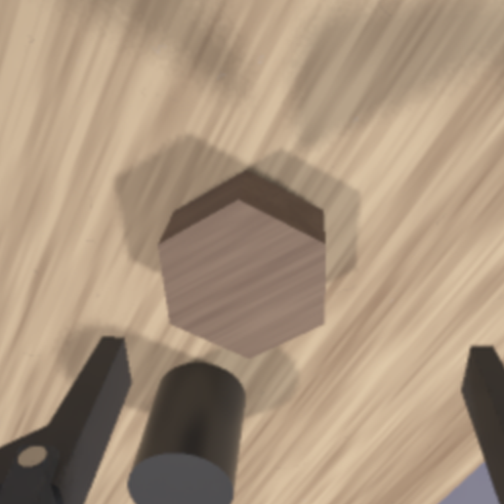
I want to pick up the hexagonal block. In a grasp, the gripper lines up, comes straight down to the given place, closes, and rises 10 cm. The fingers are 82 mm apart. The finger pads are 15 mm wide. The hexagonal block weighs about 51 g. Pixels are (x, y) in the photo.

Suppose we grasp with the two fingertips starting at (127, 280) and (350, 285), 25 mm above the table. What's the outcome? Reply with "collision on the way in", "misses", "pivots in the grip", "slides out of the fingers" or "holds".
holds
